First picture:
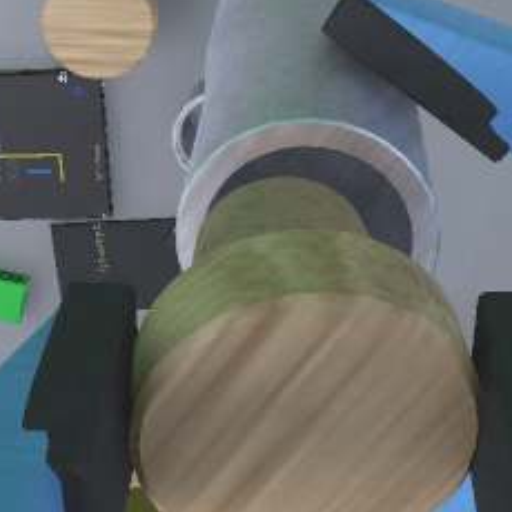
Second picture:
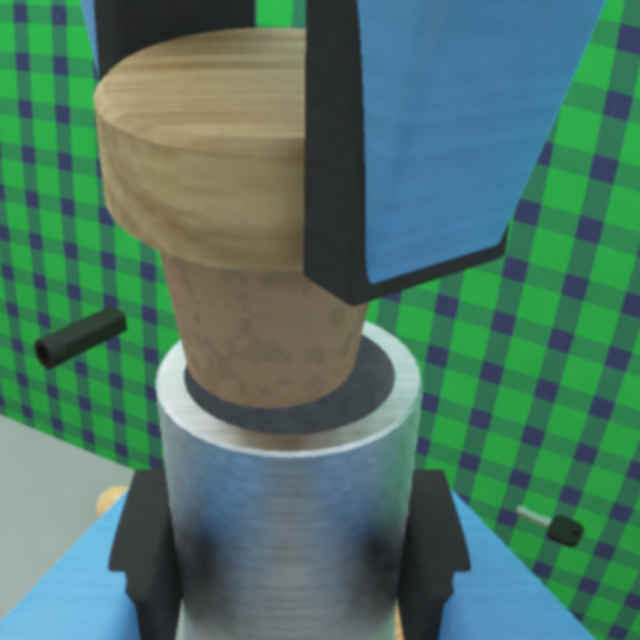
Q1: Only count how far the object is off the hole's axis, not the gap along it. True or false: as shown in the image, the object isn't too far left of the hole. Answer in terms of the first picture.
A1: False
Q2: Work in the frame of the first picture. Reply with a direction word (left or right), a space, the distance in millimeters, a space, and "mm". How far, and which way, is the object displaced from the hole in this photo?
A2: left 3.0 mm
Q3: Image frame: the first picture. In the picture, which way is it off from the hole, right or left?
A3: left
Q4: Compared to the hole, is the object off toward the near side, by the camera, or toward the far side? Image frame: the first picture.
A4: Toward the far side, 0.7 mm.
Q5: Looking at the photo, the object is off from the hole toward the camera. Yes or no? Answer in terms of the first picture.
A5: No
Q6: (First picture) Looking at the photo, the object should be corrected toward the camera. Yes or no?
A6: Yes
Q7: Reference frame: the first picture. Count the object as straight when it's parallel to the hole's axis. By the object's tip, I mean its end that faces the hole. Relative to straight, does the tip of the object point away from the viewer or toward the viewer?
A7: toward
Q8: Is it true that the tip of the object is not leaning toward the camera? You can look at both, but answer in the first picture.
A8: No
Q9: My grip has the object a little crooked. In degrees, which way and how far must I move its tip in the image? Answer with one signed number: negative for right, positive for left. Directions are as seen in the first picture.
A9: -6°
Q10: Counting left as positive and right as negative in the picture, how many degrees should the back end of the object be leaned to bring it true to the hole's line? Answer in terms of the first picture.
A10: 6°
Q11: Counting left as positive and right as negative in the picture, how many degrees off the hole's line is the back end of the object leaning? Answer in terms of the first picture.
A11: -6°
